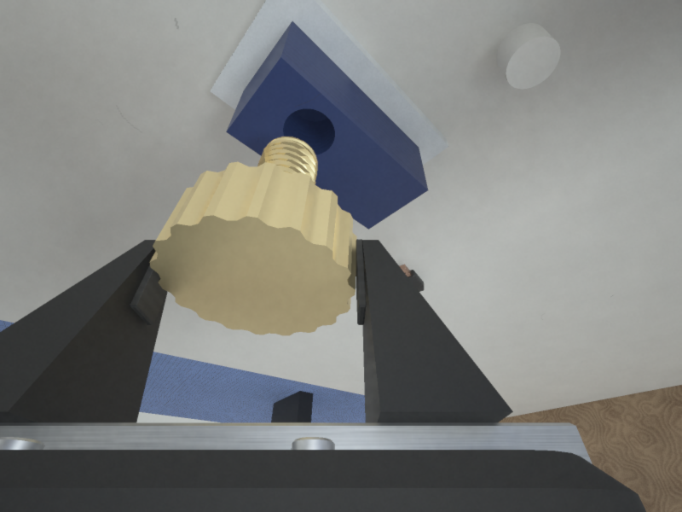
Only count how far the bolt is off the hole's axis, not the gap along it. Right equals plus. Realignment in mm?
5.1 mm
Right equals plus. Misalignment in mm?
-5.1 mm
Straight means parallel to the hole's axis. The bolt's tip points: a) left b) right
b
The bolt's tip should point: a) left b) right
a
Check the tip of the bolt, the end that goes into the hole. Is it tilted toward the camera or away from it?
Away from it
